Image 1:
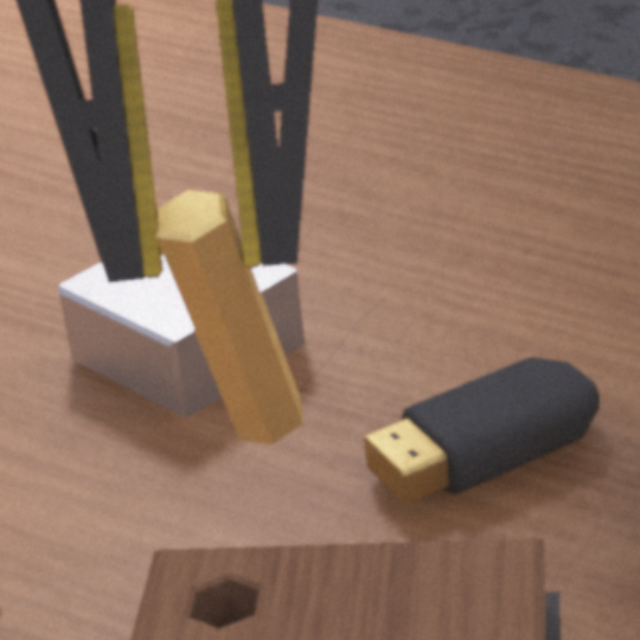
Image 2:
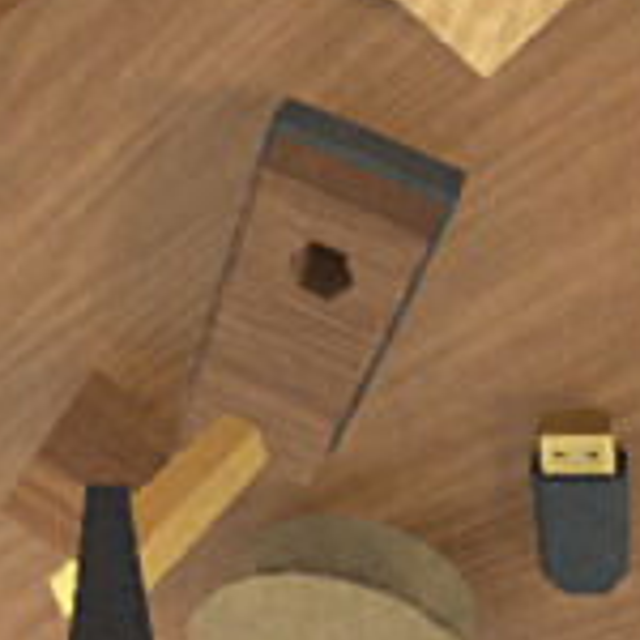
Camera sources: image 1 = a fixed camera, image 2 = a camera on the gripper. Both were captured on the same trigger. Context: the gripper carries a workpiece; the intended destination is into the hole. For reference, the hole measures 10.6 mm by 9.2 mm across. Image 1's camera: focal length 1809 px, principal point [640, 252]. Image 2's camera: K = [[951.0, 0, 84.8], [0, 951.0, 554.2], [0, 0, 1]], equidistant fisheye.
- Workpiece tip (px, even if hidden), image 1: [271, 421]
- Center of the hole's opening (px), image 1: [224, 600]
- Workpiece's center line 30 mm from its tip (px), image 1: [207, 258]
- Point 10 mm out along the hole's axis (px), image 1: [216, 546]
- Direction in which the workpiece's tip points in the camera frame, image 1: [0.13, 0.73, 0.67]
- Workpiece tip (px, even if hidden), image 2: [236, 444]
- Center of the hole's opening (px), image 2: [319, 272]
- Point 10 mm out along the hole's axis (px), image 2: [303, 306]
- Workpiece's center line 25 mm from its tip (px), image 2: [142, 539]
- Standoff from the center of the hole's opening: 31.6 mm
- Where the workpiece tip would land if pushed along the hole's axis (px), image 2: [298, 318]
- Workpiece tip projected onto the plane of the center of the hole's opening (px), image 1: [293, 600]
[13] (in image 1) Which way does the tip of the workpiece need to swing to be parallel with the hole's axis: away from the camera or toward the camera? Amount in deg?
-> Toward, 9°
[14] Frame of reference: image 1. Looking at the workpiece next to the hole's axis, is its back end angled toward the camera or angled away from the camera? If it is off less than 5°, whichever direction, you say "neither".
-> Toward
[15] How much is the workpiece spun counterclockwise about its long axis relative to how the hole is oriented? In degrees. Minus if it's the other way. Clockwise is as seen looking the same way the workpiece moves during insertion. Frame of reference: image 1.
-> +9
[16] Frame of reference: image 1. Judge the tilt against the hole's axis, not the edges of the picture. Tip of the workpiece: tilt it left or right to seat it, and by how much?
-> Left by 10°
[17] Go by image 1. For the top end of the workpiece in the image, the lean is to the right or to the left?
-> left
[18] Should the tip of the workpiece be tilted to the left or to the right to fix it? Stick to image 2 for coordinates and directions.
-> The tip should be tilted to the left.
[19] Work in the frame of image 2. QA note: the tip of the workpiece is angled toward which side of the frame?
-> Right
